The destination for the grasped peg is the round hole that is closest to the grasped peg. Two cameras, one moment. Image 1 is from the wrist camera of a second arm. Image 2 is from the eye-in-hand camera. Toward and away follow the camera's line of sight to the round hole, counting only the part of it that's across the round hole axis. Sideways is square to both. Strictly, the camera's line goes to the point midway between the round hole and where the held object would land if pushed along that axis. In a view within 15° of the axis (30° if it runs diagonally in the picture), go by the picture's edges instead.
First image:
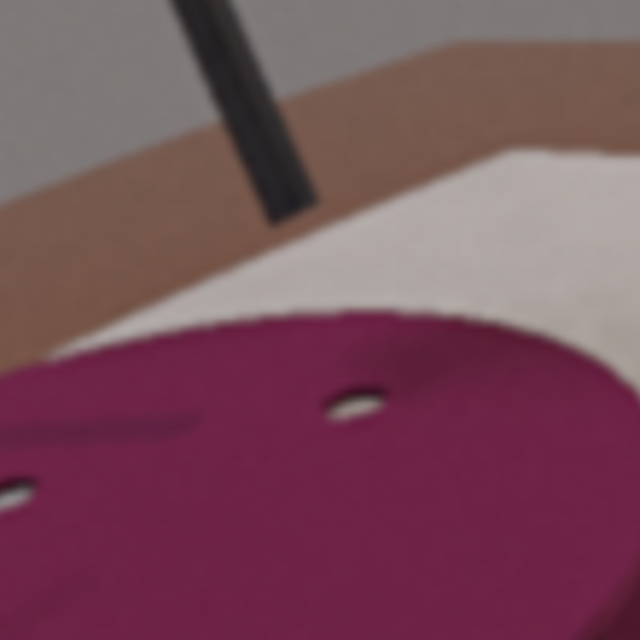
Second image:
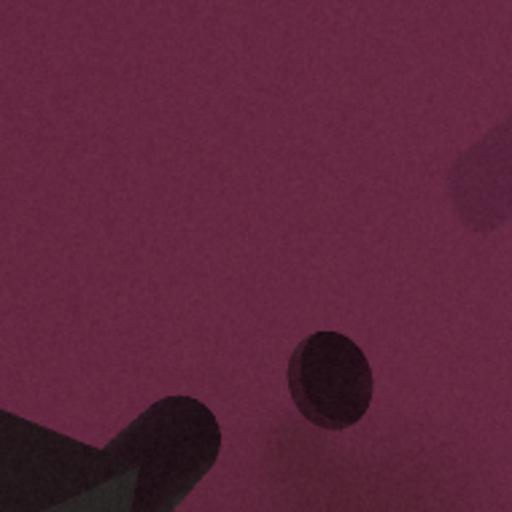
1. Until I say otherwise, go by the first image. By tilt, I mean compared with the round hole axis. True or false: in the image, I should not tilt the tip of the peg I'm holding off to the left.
False

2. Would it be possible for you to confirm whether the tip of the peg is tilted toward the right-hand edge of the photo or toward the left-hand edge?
It is tilted toward the right-hand edge.

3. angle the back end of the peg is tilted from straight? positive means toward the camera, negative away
-17°

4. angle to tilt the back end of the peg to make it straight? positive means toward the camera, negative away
+17°

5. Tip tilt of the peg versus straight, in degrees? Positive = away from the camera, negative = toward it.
-17°

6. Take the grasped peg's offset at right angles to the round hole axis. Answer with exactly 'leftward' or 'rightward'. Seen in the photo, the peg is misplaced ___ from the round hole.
leftward

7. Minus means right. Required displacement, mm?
-3 mm
